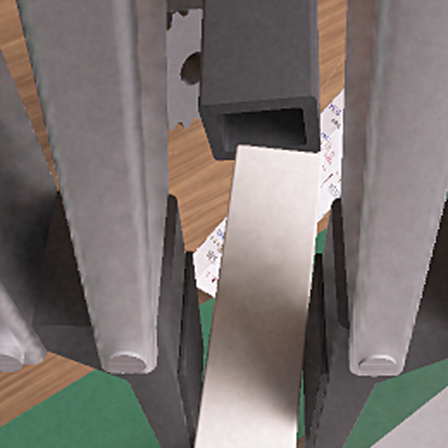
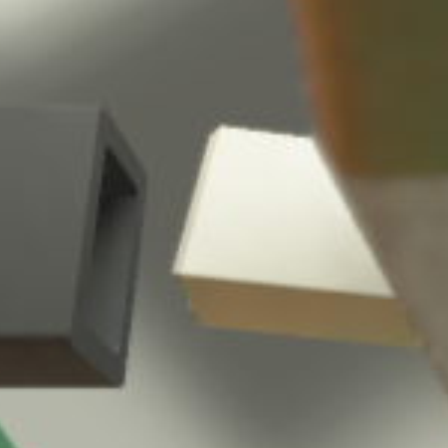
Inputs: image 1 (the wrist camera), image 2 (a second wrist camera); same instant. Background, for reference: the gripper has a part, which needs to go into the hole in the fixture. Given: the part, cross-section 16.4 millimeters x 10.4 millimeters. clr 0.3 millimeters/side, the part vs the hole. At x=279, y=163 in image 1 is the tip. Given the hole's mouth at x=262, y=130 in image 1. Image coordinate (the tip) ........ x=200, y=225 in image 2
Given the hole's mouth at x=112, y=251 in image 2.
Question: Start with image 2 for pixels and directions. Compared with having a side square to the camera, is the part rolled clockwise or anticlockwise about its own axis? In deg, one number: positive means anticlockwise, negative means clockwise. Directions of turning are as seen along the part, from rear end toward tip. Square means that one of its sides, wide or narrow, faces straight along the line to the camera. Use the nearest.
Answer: -29.0
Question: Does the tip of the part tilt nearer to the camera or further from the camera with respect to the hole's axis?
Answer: Further
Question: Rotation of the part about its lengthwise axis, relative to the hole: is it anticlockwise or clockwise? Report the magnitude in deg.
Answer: Clockwise, 9.0°
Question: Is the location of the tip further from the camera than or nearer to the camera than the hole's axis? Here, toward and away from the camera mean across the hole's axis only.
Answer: Further
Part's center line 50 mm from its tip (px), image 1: x=250, y=408
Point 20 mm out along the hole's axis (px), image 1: x=261, y=219
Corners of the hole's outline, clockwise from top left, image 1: x=214, y=114, x=302, y=107, x=307, y=145, x=225, y=151
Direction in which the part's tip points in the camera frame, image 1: [0.10, -0.95, 0.30]
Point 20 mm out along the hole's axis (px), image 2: x=340, y=257
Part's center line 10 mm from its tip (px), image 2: x=309, y=238
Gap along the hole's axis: 7.0 mm
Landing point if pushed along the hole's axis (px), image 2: x=120, y=223
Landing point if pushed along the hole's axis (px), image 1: x=279, y=133
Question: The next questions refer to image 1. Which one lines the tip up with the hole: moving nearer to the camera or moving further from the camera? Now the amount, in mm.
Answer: Nearer, 0.8 mm
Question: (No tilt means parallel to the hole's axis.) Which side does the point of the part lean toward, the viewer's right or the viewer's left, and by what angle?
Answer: The viewer's right, 5.8°
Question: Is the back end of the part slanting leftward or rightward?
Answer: It slants leftward.
